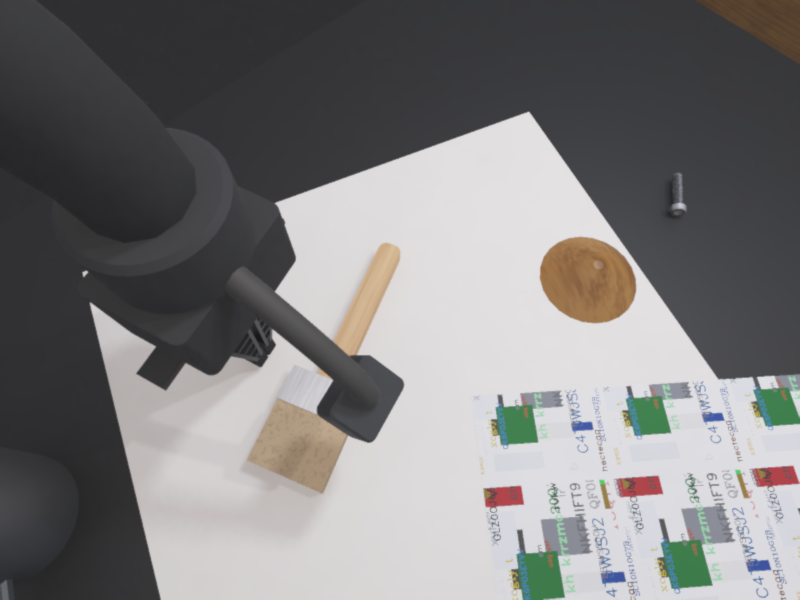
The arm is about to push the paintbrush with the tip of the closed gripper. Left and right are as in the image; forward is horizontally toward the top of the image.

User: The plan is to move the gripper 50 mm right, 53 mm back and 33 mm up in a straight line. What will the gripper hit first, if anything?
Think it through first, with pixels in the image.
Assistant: Path of the gripper's tip: (260, 351) to (317, 415)
Height above the table: 5 mm to 39 mm
Nothing is in the way.
Answer: Nothing
